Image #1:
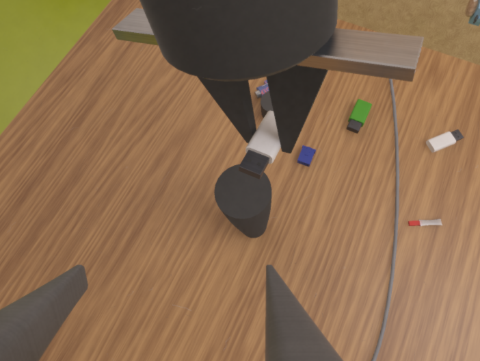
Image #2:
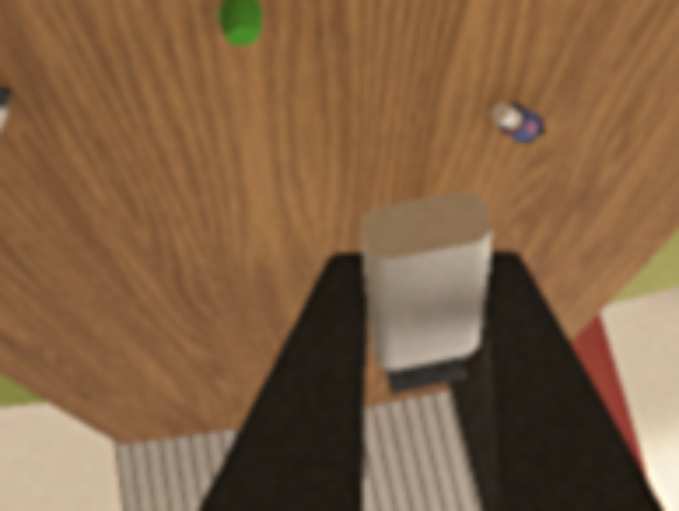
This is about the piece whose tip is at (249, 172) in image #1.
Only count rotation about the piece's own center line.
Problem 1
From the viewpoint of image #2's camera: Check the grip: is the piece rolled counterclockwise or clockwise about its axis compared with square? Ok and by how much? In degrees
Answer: 12 deg counterclockwise
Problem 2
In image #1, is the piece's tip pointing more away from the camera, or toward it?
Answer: toward
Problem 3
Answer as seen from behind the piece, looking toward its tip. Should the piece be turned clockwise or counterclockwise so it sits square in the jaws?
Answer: clockwise
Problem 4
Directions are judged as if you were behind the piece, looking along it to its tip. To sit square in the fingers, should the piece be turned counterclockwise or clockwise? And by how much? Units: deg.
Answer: 12 deg clockwise
